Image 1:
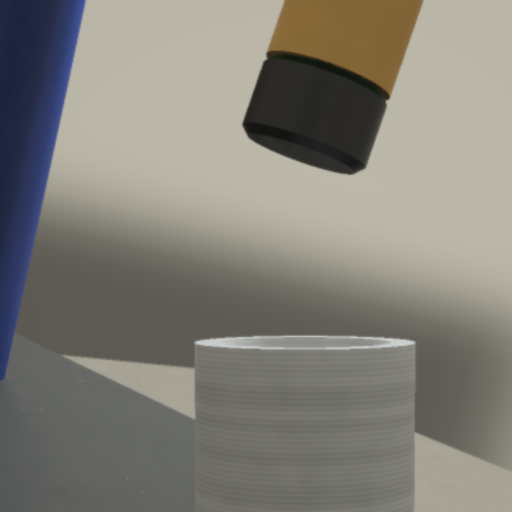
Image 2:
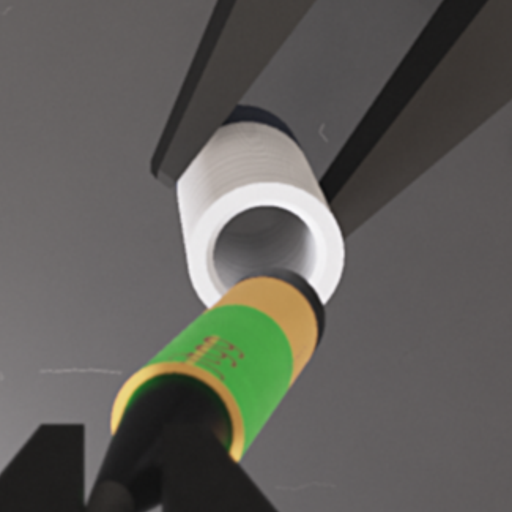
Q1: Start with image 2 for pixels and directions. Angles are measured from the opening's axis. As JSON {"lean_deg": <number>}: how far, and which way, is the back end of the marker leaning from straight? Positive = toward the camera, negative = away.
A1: {"lean_deg": 14.0}
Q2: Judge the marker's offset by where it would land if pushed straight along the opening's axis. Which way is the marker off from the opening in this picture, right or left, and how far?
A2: Left, 1.1 mm
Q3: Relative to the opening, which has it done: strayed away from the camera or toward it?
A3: away
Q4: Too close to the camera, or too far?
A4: Too far.
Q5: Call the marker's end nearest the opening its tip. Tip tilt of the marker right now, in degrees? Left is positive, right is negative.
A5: -13.5°
